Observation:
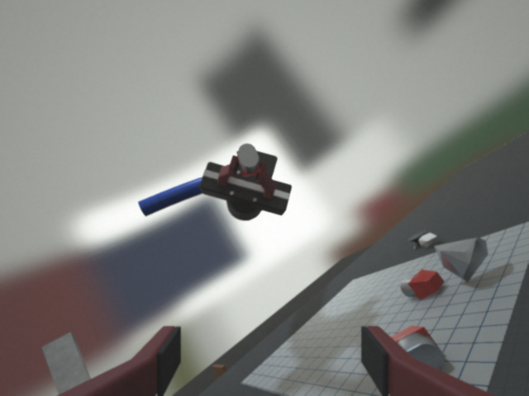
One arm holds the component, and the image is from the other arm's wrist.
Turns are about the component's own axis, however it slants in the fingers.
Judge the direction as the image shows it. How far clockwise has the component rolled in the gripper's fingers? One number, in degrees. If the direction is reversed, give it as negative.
-30
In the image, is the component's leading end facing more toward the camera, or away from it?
Toward
